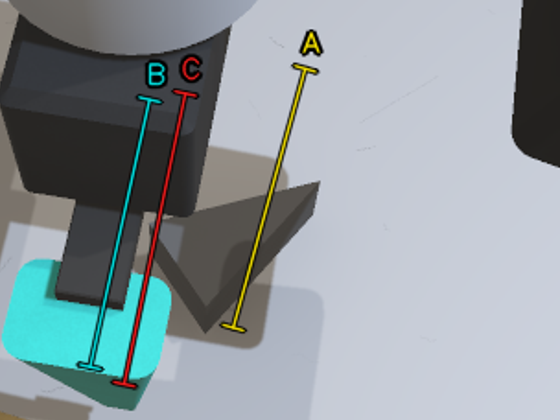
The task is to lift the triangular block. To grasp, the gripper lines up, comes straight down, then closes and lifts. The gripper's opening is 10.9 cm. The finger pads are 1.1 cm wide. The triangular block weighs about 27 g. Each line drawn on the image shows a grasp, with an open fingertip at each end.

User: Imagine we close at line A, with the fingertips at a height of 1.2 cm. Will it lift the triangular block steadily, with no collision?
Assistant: Yes.
